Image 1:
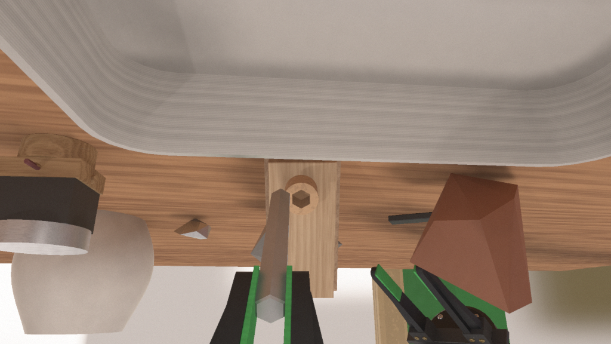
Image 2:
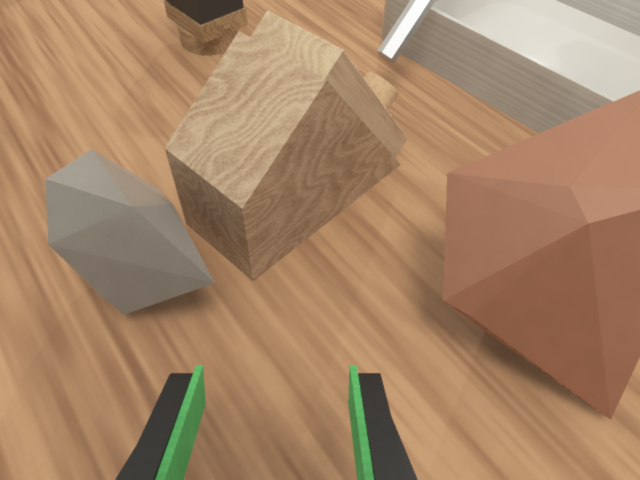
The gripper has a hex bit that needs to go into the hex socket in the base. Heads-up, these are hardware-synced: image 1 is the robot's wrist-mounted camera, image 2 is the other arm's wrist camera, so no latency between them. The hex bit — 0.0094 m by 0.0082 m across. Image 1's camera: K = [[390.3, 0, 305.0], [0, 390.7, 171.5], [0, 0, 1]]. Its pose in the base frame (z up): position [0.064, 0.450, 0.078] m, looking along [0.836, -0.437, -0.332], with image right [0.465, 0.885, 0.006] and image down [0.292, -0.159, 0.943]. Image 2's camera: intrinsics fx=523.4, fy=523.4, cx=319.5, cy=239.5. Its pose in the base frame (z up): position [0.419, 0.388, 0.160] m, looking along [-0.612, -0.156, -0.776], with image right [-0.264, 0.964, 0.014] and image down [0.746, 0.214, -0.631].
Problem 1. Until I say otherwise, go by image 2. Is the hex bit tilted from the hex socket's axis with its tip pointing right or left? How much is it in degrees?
1 deg right
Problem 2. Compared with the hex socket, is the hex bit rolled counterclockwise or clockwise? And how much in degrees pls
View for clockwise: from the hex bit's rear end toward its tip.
1 deg clockwise
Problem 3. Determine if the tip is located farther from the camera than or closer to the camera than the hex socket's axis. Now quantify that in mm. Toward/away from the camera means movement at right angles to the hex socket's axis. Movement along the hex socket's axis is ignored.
9.1 mm farther
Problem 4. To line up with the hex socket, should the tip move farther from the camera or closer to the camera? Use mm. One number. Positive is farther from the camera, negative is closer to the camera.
-9.1
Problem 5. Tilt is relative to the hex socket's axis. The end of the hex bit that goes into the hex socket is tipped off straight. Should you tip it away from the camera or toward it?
toward
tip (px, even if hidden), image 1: (280, 197)
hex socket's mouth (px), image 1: (301, 199)
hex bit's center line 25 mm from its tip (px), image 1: (278, 223)
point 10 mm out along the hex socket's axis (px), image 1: (301, 207)
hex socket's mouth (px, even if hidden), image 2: (382, 83)
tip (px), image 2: (385, 58)
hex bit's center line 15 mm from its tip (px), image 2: (404, 28)
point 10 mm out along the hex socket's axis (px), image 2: (396, 63)
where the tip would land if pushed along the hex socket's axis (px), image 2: (370, 80)
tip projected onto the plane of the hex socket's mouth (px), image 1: (282, 188)
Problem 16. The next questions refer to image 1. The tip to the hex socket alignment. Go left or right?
right
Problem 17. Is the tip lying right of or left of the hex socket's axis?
left
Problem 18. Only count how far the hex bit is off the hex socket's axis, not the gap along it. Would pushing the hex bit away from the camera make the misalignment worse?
No
